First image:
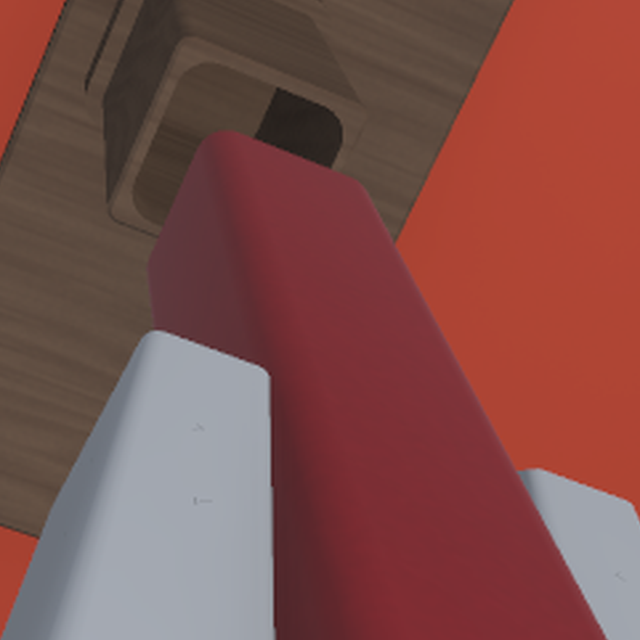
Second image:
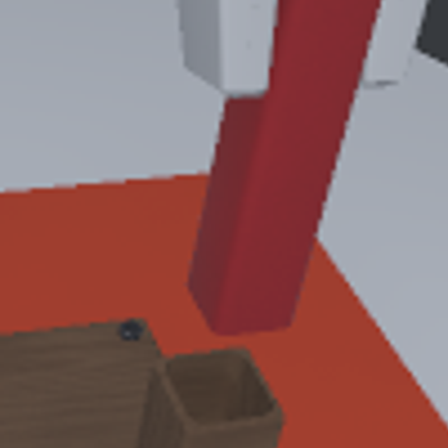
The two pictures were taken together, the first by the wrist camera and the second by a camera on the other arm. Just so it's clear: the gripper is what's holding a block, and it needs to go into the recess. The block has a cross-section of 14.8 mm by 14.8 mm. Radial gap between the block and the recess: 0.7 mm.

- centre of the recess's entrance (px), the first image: (237, 165)
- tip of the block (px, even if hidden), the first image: (257, 235)
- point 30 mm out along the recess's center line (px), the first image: (271, 283)
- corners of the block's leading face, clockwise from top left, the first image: (211, 126), (371, 189), (300, 339), (143, 281)
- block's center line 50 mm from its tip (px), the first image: (353, 542)
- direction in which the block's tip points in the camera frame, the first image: [-0.12, -0.35, 0.93]
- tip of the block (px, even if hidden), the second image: (238, 304)
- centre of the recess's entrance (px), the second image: (218, 386)
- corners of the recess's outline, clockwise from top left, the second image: (159, 360), (242, 350), (278, 413), (192, 426)
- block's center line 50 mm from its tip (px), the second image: (300, 50)
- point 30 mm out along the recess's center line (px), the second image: (249, 256)
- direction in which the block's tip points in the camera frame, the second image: [-0.08, 0.80, 0.59]
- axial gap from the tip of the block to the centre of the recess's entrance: 19.4 mm
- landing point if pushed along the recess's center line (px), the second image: (218, 386)
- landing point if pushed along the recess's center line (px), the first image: (236, 164)

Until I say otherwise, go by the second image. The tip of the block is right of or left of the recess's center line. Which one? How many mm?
right, 0.1 mm

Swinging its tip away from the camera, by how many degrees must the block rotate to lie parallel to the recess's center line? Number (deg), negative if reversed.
-1

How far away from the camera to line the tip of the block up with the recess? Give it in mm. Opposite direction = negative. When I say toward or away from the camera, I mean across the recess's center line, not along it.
0.0
